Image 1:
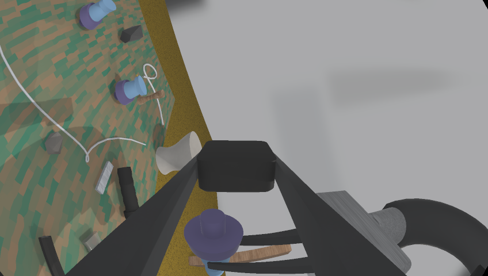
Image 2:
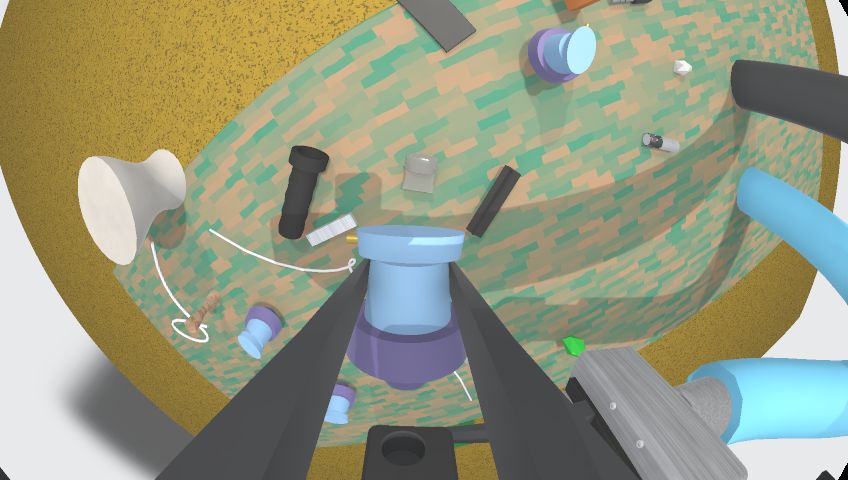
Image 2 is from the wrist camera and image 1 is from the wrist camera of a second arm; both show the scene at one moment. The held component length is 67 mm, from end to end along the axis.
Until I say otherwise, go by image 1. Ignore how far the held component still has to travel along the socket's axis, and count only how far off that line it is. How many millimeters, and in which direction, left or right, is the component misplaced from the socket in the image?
13 mm, left
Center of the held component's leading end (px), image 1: [212, 215]
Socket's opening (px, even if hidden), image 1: [227, 174]
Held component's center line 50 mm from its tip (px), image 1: [215, 252]
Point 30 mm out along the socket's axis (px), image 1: [228, 208]
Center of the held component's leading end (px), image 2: [405, 376]
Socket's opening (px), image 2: [403, 447]
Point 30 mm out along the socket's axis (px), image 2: [404, 408]
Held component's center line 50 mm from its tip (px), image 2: [409, 273]
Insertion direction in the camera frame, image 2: [-0.05, 0.97, 0.25]
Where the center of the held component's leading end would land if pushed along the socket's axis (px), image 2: [403, 428]
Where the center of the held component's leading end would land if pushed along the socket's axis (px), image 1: [209, 174]
